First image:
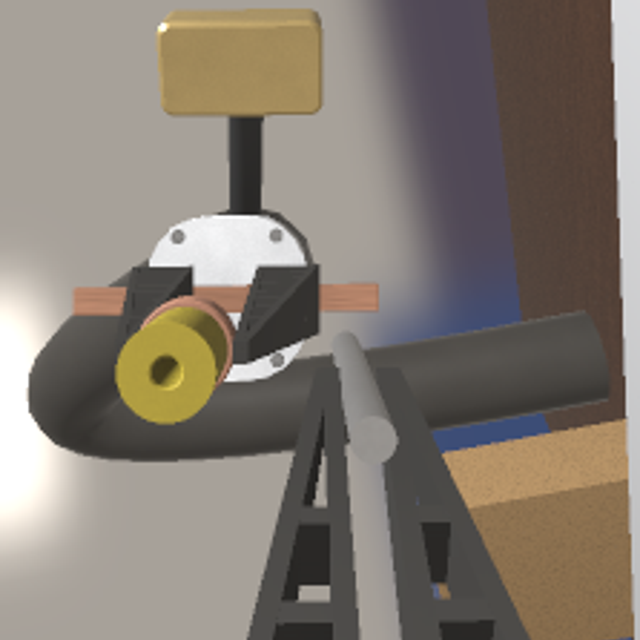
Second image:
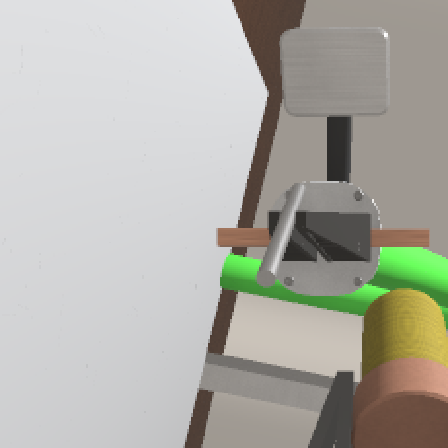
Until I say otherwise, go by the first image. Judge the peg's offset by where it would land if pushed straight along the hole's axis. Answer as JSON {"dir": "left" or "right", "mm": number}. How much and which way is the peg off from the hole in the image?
{"dir": "right", "mm": 32.7}

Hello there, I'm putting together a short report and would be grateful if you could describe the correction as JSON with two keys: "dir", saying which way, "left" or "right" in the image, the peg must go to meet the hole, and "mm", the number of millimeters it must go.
{"dir": "left", "mm": 32.7}

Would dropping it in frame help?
Yes

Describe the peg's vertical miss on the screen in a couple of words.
Too far up
